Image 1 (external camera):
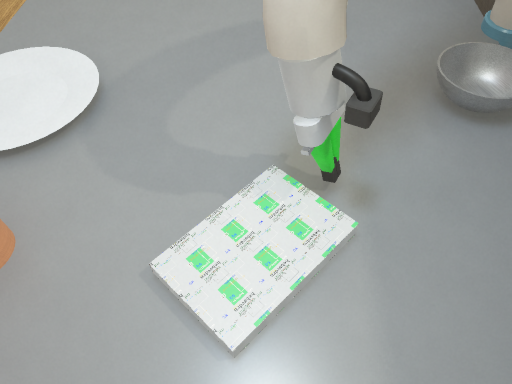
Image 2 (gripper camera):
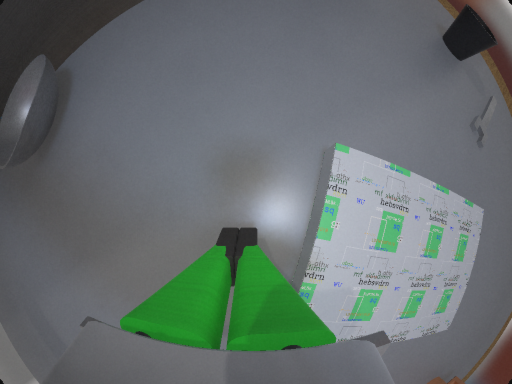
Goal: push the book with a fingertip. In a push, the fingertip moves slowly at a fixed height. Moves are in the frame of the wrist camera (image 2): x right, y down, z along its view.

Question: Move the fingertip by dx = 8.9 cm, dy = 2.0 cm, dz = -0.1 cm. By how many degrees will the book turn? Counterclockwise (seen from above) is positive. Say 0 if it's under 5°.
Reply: 0

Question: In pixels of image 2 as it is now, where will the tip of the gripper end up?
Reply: (374, 263)

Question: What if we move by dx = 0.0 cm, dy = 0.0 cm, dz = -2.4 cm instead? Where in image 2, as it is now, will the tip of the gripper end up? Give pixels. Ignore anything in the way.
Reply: (235, 253)

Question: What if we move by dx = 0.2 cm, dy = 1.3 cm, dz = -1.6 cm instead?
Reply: (241, 273)

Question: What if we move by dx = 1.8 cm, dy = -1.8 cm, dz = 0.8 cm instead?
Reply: (269, 207)

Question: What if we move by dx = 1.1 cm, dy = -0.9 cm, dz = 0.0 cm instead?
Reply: (259, 225)

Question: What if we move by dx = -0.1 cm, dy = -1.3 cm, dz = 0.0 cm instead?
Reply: (237, 218)
